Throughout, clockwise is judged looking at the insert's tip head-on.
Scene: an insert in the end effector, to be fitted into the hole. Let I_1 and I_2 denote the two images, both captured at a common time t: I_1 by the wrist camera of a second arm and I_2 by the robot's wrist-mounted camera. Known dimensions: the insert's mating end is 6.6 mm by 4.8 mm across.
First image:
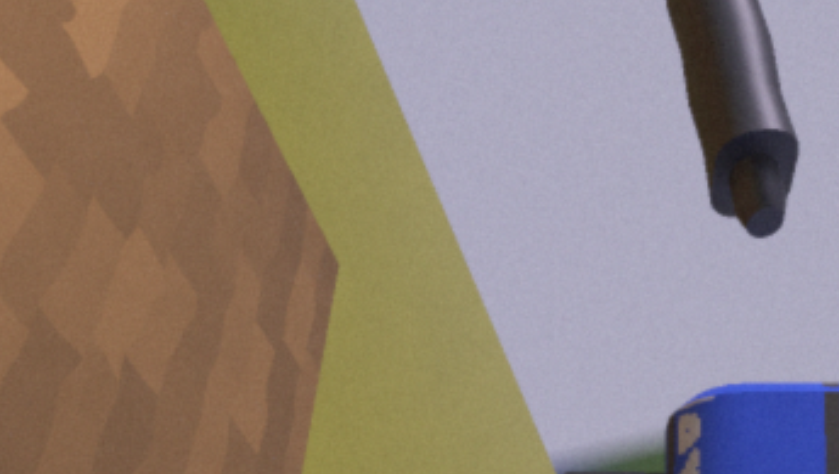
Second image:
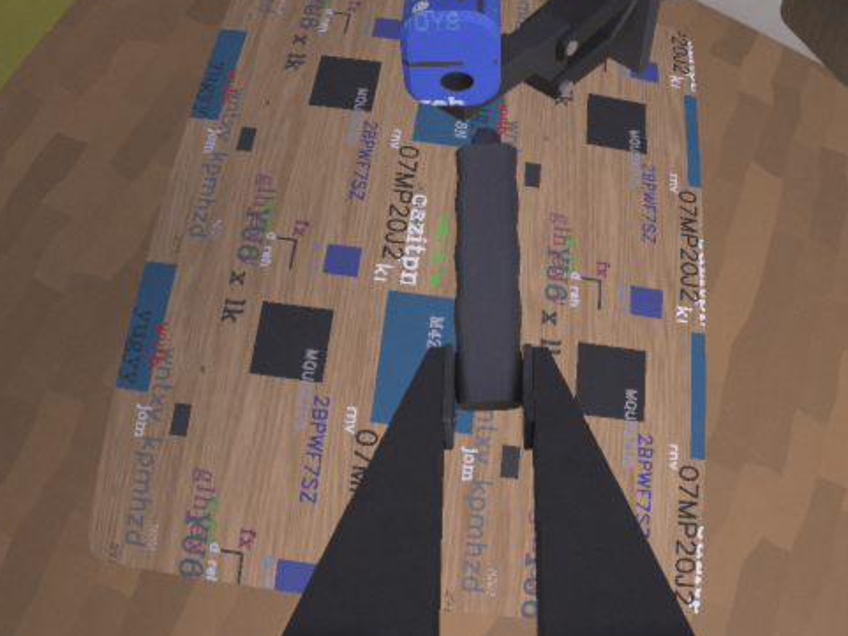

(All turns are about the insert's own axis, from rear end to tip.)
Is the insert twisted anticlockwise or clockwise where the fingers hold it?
clockwise

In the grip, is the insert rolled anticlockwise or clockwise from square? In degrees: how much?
clockwise, 6°
